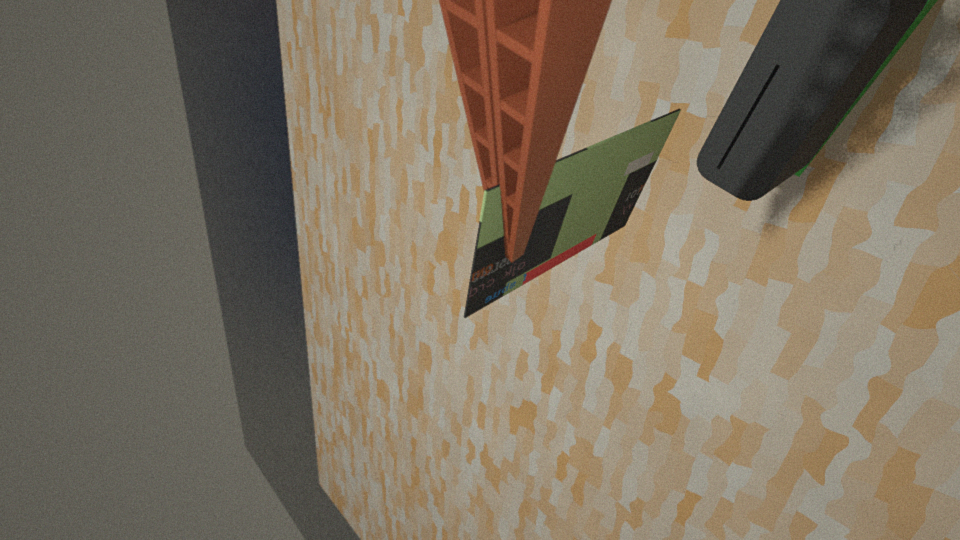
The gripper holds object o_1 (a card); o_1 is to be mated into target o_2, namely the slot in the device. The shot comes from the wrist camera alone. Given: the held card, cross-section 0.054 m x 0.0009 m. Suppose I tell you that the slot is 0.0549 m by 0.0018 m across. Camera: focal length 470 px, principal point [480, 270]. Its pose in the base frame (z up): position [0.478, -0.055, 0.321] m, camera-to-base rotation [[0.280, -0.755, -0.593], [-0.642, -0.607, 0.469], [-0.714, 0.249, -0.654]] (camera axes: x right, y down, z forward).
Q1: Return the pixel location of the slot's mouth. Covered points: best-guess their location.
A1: [745, 121]

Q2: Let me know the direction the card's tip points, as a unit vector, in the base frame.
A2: [0.23, -0.02, -0.97]

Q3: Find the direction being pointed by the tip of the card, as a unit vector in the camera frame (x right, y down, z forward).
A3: [0.77, -0.41, 0.49]

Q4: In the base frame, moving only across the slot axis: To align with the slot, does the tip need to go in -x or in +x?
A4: -x

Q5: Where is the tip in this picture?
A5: [649, 173]

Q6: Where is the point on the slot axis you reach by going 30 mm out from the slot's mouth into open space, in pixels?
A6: [714, 137]

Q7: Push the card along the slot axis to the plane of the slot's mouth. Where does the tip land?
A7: [754, 119]

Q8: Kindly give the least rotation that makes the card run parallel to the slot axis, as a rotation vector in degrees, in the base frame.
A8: [1, 2, 0]

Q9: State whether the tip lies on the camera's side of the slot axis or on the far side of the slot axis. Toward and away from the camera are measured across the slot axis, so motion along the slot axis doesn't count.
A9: Camera's side

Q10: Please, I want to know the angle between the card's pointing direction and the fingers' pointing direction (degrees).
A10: 78

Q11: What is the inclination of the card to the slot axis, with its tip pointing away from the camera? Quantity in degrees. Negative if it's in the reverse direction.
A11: -2

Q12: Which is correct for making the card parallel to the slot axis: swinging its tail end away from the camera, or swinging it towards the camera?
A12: Towards
